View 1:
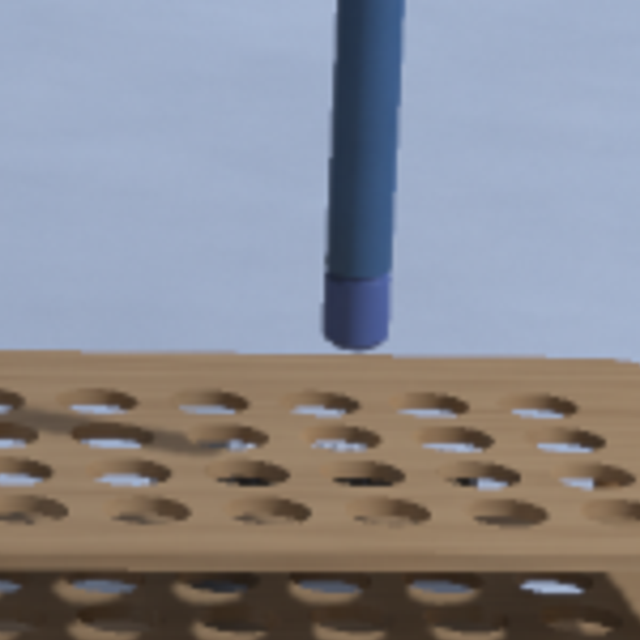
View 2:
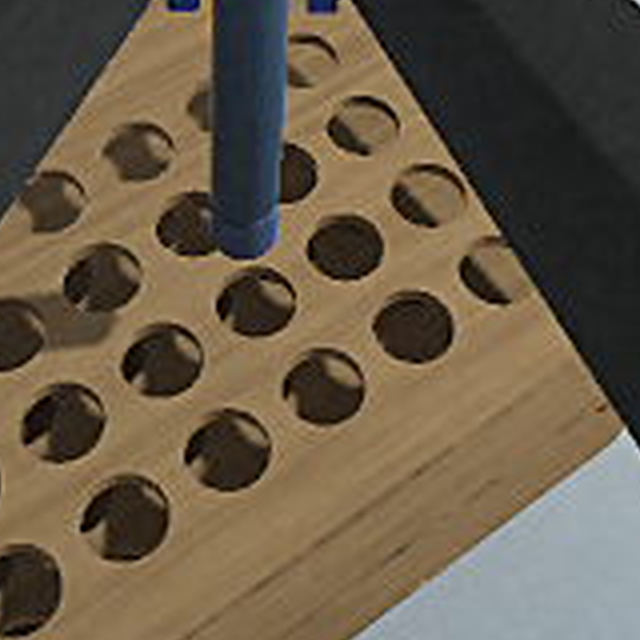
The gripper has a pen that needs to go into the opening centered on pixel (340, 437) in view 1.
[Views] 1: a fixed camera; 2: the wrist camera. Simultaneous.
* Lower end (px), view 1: [354, 342]
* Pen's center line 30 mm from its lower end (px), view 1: [367, 82]
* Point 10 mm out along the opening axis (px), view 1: [346, 353]
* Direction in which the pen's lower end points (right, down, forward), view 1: [-0.04, 0.95, 0.31]
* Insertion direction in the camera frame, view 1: [-0.07, 0.97, 0.24]
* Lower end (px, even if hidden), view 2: [243, 235]
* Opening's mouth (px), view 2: [193, 223]
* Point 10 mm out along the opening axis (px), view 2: [192, 173]
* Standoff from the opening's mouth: 15.2 mm
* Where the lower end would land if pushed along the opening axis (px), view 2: [242, 311]
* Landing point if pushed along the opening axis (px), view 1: [345, 474]
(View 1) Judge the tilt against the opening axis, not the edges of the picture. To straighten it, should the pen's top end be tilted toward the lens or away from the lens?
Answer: Away from the lens, 4 degrees.
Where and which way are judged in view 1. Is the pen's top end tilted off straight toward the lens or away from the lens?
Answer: Toward the lens, 4 degrees.
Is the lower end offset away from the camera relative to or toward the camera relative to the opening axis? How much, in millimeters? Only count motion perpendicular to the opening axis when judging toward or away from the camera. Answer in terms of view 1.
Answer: Toward, 13.6 mm
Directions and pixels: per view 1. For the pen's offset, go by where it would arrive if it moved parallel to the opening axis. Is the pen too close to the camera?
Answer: Yes.
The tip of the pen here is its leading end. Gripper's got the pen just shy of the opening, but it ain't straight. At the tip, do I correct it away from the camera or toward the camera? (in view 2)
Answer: Toward
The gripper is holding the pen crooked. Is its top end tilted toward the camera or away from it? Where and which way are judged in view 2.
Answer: toward
